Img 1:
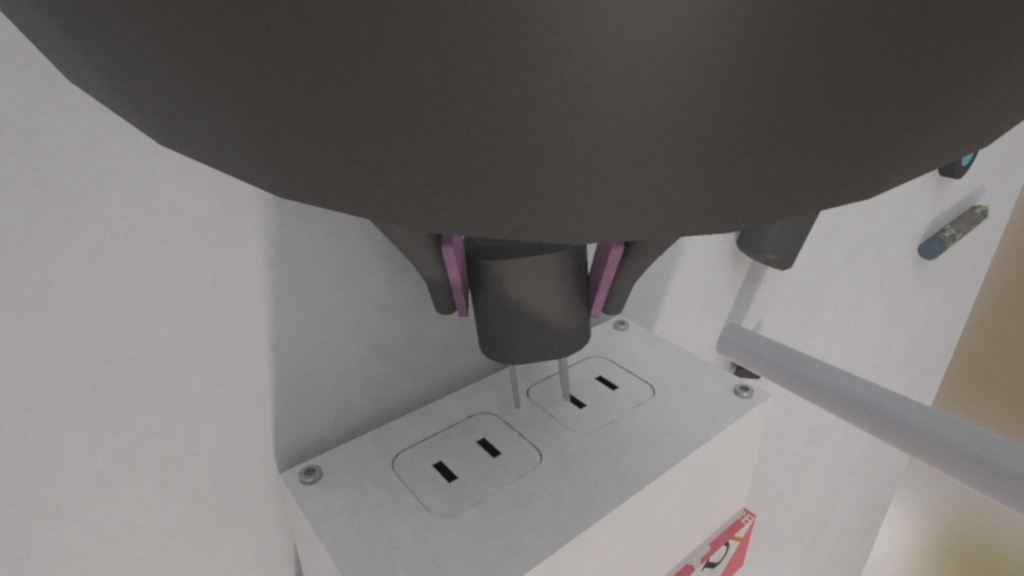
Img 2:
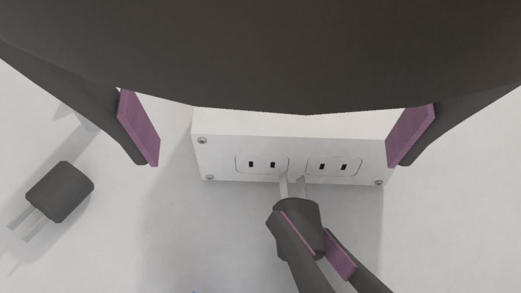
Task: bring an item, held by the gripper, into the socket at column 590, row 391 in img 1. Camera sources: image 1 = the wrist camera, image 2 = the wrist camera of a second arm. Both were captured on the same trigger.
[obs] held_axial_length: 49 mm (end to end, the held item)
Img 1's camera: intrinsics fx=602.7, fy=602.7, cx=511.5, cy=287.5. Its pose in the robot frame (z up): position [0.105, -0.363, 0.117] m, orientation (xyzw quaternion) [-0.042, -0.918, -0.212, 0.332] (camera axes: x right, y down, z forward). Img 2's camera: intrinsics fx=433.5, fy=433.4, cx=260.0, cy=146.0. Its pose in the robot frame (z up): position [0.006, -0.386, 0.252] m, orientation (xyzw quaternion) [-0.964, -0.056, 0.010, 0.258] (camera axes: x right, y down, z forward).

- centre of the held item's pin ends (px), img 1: [540, 397]
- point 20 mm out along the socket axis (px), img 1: [595, 330]
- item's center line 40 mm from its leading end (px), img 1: [526, 262]
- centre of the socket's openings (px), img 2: [261, 164]
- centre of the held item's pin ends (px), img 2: [291, 175]
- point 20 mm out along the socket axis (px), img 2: [260, 196]
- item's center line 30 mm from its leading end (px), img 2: [298, 224]
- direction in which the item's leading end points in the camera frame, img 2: [-0.09, -0.87, 0.48]
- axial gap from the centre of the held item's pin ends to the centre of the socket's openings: 6 mm
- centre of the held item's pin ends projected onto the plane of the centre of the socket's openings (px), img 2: [291, 166]
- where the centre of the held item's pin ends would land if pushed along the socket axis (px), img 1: [540, 415]
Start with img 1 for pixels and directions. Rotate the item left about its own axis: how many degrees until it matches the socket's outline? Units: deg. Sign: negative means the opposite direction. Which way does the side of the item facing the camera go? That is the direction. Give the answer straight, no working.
-33
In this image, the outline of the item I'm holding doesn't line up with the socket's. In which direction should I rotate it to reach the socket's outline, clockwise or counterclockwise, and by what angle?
Counterclockwise, 33°.
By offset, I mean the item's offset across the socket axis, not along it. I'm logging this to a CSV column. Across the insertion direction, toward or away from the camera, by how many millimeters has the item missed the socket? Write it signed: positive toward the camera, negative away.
12
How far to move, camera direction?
12 mm away from the camera.
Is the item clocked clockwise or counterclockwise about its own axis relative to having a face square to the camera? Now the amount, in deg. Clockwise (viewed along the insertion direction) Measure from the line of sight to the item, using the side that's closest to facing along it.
counterclockwise, 4°
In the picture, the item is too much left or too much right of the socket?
Too much left
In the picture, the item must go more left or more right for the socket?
More right
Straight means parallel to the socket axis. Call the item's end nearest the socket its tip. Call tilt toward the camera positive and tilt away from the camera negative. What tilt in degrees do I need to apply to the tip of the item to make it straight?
+4°
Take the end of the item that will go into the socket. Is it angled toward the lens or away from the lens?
Away from the lens
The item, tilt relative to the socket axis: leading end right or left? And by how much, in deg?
right, 5°
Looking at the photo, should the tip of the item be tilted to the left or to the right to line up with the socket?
To the left.
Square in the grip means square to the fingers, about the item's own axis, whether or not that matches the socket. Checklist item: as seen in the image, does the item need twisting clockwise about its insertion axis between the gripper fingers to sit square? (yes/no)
Yes
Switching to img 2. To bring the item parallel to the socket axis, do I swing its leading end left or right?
right
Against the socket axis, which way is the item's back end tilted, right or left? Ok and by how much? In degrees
right, 7°
